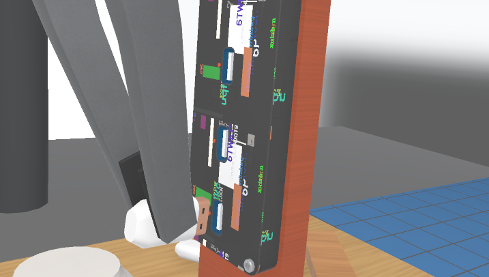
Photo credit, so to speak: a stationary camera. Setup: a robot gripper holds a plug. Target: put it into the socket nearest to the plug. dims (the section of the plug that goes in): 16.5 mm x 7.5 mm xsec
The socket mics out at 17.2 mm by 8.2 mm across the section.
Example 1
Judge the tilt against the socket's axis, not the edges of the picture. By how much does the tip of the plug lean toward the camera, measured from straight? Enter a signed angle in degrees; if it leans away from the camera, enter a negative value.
-8°

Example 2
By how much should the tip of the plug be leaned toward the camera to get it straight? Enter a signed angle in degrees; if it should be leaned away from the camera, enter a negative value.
8°

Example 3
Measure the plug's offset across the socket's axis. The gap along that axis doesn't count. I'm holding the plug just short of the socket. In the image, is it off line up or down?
up

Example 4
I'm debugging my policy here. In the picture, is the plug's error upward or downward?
Upward

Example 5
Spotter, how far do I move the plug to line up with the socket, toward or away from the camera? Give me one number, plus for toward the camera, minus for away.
-13 mm

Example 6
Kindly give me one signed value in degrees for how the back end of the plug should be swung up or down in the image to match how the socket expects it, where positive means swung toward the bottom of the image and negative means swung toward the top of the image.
+3°

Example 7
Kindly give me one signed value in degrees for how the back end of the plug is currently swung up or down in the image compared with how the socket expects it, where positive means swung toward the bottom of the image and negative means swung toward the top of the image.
-3°
